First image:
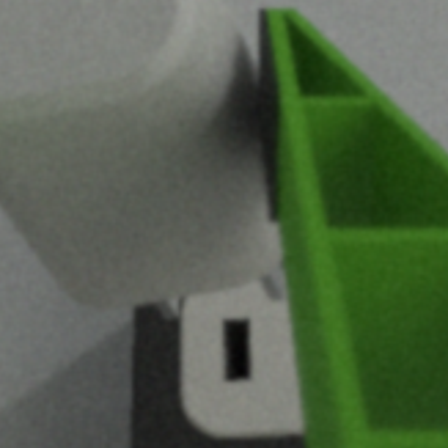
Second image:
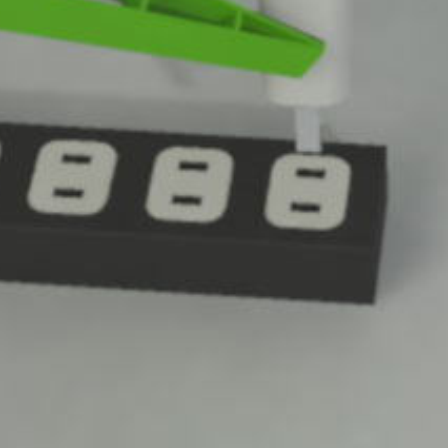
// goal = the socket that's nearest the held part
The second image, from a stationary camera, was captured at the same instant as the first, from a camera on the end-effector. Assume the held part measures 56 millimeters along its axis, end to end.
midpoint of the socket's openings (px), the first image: (288, 346)
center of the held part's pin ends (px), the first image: (224, 285)
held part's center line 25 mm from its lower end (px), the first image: (156, 174)
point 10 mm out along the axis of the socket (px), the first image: (283, 304)
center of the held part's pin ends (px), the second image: (311, 137)
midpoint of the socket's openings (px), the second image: (308, 190)
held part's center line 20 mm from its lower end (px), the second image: (309, 74)
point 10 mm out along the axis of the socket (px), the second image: (306, 165)
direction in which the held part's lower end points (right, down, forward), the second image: [0.00, 0.81, 0.58]
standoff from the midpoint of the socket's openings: 14 mm
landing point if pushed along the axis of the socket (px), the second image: (313, 172)
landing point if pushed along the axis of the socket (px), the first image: (234, 344)
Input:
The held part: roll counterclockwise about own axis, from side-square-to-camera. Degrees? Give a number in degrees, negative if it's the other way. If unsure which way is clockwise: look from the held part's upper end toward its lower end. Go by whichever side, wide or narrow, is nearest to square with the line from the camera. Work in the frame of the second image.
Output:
-8
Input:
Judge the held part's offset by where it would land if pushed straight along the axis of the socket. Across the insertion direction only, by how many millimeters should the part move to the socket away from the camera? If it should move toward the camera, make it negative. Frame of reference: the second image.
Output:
-6 mm
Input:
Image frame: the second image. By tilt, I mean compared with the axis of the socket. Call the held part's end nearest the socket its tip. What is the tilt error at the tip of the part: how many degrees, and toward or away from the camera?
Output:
12° toward the camera
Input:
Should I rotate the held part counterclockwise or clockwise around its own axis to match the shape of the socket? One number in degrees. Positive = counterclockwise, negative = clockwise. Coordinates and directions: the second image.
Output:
0
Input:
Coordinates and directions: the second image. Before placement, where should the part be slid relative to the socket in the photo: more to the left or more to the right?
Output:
It should be slid more to the left.
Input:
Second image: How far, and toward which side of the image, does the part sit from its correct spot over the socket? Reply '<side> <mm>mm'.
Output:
right 2mm
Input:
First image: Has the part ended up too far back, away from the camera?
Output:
Yes
